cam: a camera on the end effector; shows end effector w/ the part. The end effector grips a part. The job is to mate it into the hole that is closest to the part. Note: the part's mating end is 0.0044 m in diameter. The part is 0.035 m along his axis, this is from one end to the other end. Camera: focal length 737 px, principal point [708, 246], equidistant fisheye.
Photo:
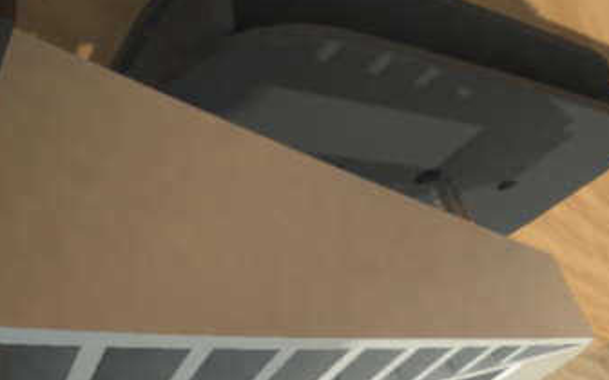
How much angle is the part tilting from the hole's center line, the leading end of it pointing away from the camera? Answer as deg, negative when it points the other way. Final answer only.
+3
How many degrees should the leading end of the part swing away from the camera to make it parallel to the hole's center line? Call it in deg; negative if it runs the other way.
-3
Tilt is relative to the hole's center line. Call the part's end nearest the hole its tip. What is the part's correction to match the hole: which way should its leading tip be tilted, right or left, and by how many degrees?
Right, 4 degrees
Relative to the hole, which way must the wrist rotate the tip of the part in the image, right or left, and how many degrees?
Right, 4 degrees
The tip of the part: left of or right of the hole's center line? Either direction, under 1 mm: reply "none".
Right
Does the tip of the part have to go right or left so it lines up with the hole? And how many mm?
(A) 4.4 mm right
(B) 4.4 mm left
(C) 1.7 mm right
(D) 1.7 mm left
D
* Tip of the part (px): [440, 183]
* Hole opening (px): [427, 176]
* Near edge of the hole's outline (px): [425, 170]
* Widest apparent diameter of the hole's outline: 30 px
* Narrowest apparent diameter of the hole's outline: 12 px
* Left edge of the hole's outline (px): [414, 181]
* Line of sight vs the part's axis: 64°
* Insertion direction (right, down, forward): [-0.41, -0.89, 0.19]
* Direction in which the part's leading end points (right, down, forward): [-0.49, -0.85, 0.21]
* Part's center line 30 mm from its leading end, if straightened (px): [504, 354]
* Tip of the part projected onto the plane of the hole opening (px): [437, 173]
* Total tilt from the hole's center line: 5°
